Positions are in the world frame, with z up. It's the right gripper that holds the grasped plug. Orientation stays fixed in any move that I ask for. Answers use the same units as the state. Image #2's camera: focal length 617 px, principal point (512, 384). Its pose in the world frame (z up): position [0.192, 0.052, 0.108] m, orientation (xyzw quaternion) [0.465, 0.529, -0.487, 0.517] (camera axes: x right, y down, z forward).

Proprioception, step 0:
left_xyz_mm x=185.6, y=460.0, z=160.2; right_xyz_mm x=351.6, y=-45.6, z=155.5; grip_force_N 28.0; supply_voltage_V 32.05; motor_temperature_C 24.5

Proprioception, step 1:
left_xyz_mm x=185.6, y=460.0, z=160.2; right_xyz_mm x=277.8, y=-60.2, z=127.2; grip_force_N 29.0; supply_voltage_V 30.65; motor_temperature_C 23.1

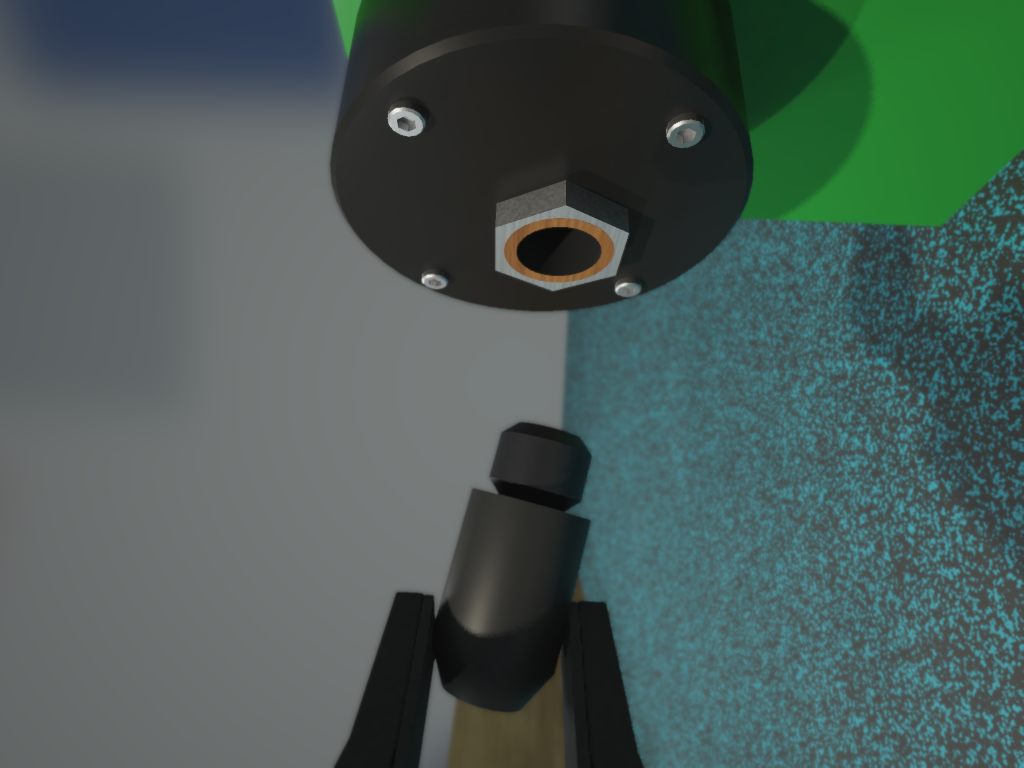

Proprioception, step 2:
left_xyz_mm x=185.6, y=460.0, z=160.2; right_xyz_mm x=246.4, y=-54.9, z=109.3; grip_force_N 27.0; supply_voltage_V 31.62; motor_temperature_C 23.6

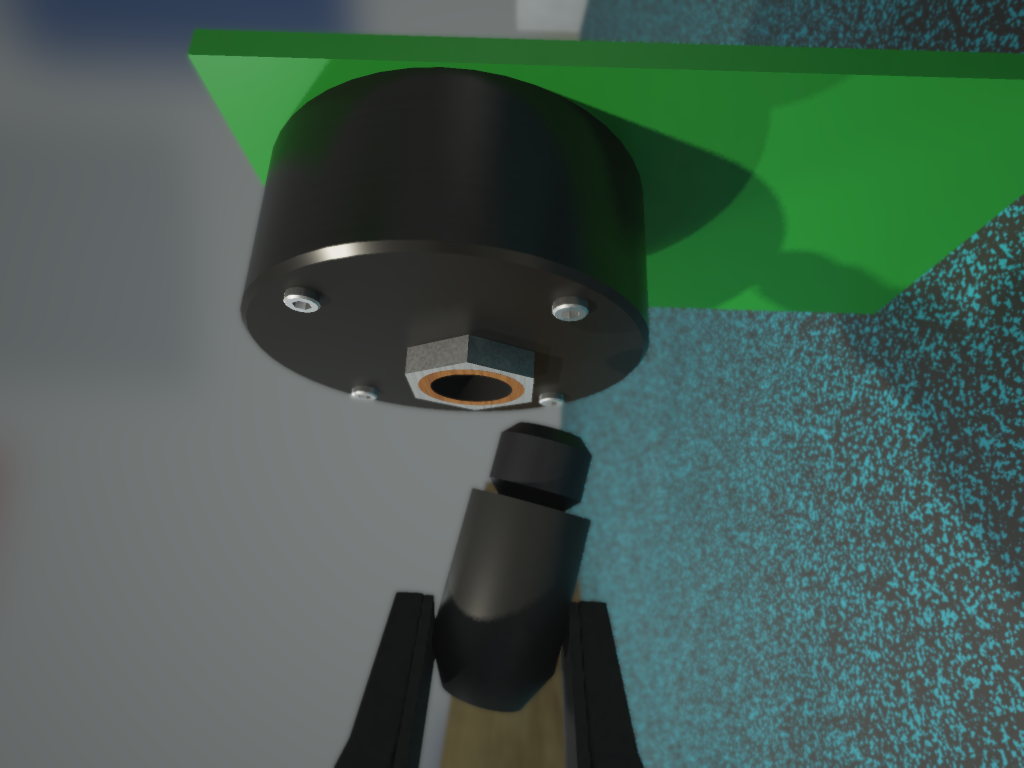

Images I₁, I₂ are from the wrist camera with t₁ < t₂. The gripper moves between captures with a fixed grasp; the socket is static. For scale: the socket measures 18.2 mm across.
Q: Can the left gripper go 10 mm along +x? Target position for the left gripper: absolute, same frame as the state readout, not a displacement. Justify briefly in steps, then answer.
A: Now at x=185.6, y=460.0, z=160.2
Move by x=10.0, y=0.0, z=0.0
x: 185.6 + 10.0 = 195.6
y: 460.0 + 0.0 = 460.0
z: 160.2 + 0.0 = 160.2
Final answer: x=195.6, y=460.0, z=160.2
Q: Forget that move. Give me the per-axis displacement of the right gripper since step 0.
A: x=-105.2, y=-9.3, z=-46.2
